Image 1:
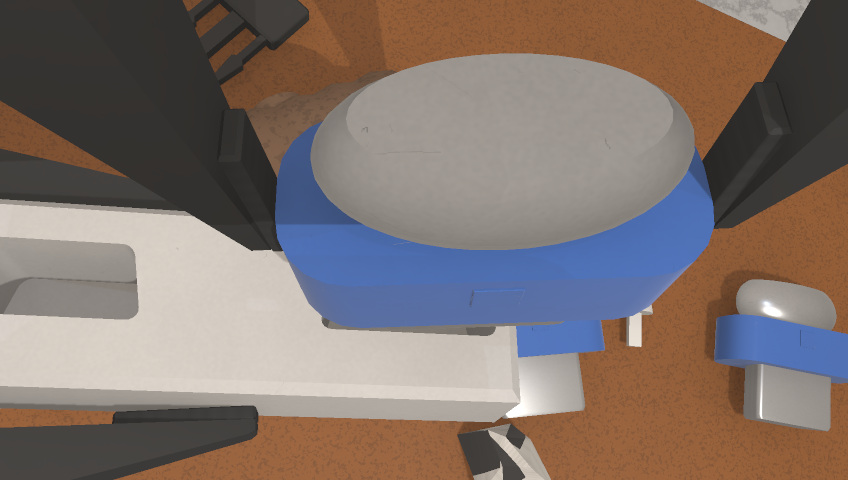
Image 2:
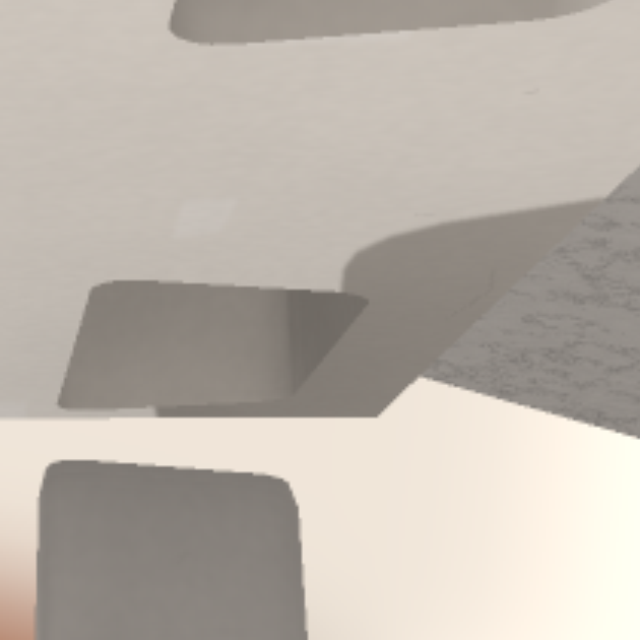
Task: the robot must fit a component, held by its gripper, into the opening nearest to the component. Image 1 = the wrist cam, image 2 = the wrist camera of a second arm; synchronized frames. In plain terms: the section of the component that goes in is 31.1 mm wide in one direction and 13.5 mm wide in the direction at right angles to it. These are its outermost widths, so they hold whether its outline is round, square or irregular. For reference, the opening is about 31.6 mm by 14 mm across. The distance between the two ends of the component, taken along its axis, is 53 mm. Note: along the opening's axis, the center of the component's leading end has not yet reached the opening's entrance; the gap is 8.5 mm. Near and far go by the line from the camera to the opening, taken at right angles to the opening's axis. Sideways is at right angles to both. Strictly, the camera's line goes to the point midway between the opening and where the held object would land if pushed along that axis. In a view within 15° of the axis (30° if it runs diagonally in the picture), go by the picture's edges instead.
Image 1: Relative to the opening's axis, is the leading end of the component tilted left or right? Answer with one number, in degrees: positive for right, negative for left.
7

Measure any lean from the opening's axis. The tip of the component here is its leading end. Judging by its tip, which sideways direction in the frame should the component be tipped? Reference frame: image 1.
Left

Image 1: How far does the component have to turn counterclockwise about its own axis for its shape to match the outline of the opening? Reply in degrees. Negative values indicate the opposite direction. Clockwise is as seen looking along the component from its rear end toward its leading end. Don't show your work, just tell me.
-2

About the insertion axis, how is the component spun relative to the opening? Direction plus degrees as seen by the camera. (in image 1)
CCW 2°

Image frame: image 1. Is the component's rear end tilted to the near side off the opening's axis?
yes
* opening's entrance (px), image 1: x=410, y=295
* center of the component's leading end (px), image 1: x=471, y=291
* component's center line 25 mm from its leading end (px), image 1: x=484, y=231
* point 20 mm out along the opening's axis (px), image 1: x=426, y=251
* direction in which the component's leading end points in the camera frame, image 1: [0.00, 0.41, 0.91]
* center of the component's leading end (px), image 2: x=155, y=541
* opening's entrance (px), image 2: x=200, y=353
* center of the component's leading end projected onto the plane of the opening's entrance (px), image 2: x=150, y=389
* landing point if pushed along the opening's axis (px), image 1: x=462, y=307
